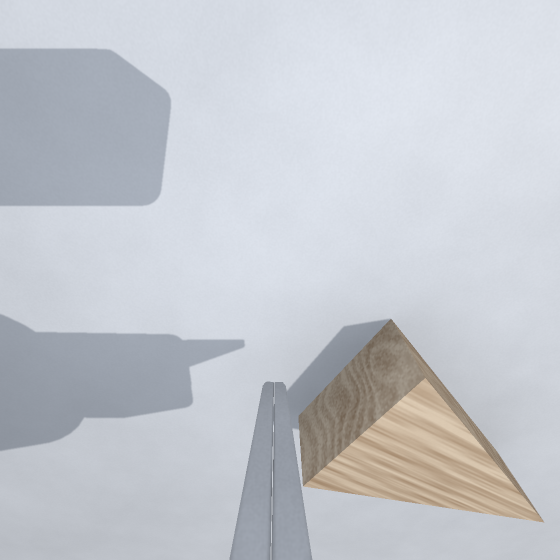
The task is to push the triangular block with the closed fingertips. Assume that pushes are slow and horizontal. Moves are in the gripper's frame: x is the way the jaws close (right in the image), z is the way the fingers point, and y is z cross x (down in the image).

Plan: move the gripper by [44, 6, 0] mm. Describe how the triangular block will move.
It slides, and turns clockwise by about 10° (seen from above).

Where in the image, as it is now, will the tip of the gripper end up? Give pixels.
[404, 400]

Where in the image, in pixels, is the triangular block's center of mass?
[411, 432]
